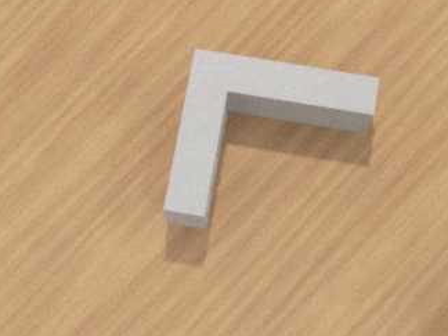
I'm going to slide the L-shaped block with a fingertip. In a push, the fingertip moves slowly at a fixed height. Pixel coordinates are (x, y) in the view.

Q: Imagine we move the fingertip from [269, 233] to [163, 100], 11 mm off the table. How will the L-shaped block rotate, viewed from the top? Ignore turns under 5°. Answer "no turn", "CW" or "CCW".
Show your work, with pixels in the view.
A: In the view, it goes mostly up.
The center of mass is at [247, 118].
The push's line passes left of the center of mass.
Pushing up, left of the center of mass, turns it clockwise.
Answer: CW
